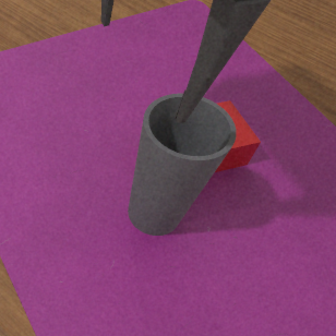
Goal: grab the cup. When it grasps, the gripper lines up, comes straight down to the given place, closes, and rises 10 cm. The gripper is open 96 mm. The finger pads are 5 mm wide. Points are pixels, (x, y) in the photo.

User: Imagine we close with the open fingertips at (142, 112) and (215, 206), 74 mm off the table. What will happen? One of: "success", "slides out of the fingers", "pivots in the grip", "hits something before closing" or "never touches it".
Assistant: success
